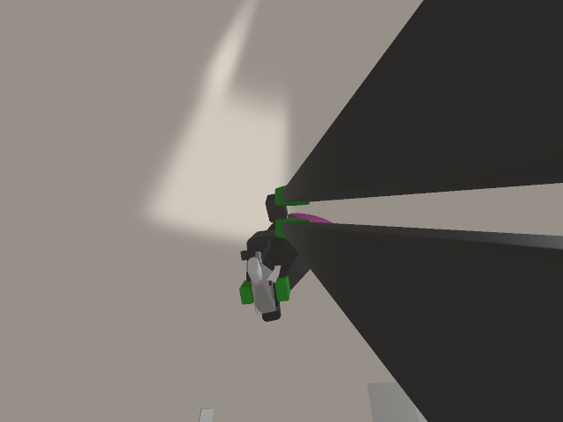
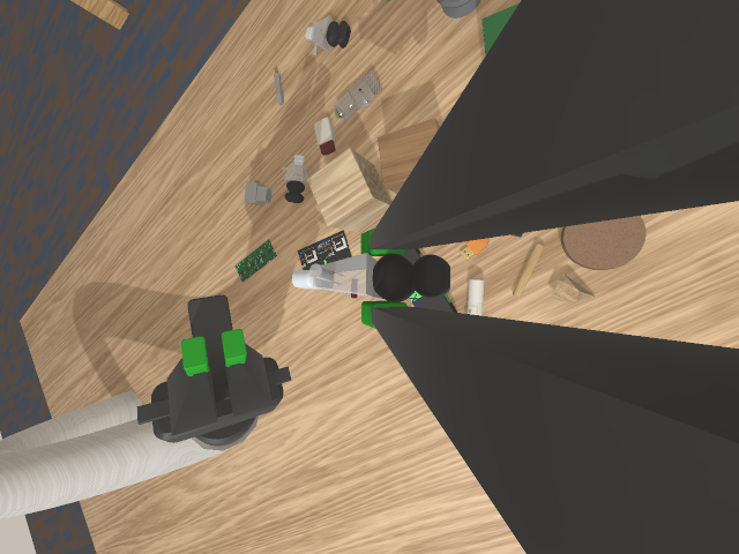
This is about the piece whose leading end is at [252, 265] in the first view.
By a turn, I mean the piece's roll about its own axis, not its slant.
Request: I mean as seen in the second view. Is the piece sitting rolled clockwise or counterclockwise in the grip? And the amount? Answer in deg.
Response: Clockwise, 7.2°
